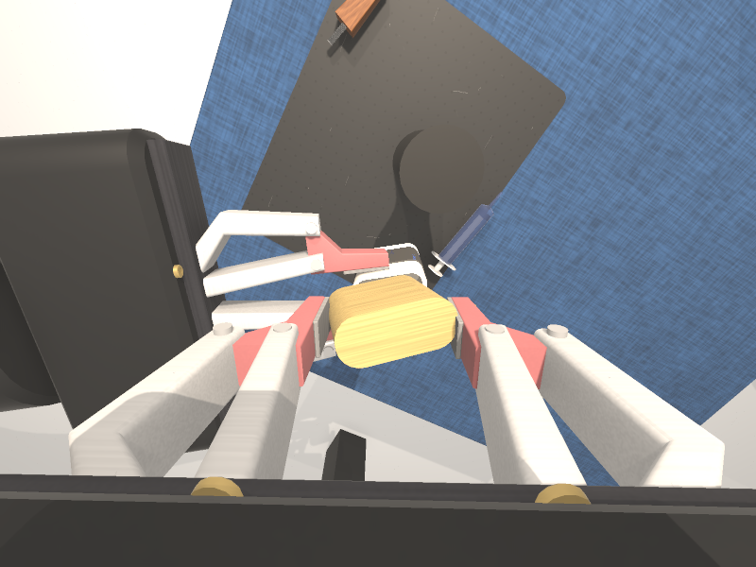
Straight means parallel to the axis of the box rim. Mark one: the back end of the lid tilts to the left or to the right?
right
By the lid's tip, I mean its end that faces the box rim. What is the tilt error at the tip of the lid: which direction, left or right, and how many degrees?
Left, 14°
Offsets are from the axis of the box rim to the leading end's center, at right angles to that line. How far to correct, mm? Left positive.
-5.5 mm
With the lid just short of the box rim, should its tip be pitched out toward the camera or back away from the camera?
Out toward the camera
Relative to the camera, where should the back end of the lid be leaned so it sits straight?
Away from the camera
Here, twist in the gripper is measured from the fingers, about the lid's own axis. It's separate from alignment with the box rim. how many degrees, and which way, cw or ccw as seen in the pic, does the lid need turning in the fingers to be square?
9° cw
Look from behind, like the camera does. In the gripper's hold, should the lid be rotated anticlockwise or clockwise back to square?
It should be rotated clockwise by 9 degrees.
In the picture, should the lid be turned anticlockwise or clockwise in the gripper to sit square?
clockwise
